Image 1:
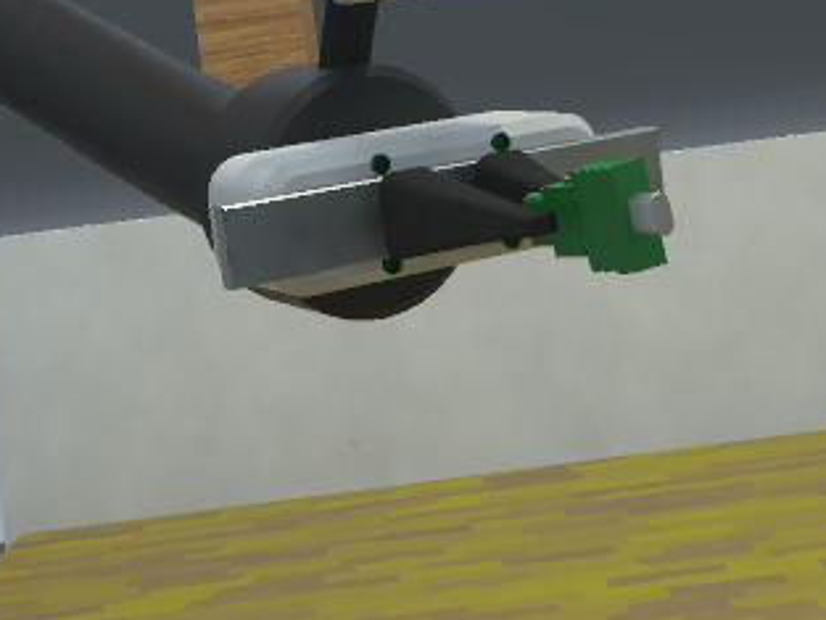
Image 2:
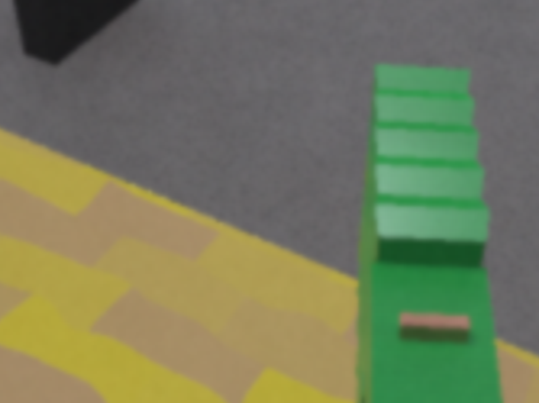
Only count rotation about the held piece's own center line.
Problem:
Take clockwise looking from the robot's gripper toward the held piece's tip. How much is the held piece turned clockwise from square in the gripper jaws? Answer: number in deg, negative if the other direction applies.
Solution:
4

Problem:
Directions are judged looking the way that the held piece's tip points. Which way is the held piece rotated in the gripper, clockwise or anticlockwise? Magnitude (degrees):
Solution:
Clockwise, 4°

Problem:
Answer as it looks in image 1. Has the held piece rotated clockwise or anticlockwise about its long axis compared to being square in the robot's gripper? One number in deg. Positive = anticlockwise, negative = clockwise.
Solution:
4
